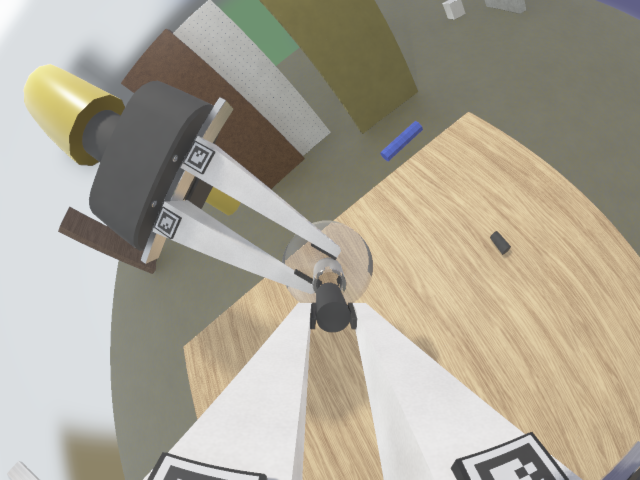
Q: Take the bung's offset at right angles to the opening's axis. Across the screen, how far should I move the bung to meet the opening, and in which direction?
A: 1 mm to the right
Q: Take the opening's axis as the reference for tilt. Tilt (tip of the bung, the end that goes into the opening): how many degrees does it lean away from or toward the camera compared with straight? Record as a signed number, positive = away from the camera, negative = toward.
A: -3°
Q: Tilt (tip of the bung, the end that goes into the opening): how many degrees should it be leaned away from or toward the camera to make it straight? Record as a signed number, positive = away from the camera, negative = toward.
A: 3°
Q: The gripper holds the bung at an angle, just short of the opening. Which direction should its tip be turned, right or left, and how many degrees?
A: Right, 2 degrees
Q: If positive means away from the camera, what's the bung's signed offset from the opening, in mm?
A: +3 mm
